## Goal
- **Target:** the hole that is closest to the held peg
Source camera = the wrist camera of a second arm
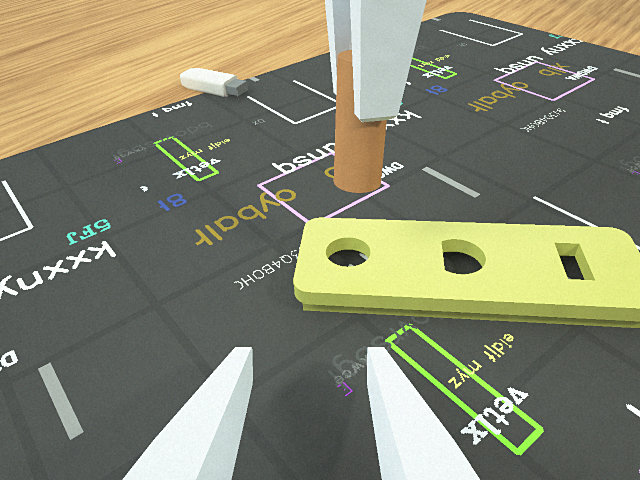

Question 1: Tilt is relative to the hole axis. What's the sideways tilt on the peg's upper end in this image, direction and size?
Right, 3°

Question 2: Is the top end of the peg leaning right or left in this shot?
Right.

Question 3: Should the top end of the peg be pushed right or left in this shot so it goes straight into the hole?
Left.

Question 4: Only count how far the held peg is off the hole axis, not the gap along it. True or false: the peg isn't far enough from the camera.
False

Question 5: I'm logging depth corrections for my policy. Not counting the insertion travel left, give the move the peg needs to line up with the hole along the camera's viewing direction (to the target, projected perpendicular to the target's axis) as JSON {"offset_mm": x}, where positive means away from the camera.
{"offset_mm": -1.7}

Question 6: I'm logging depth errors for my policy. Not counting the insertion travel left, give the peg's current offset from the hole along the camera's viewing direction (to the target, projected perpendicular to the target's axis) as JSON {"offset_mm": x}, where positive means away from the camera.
{"offset_mm": 1.7}

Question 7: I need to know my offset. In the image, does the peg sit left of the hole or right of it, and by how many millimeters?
Right of it, 3.3 mm

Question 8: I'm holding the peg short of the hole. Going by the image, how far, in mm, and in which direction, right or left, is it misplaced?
3.3 mm, right

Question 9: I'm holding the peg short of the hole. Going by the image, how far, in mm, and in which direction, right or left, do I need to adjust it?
3.3 mm, left

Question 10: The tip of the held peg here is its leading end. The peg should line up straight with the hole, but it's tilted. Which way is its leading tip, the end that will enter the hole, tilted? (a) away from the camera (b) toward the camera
b

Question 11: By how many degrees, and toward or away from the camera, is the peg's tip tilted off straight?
6 degrees, toward the camera.
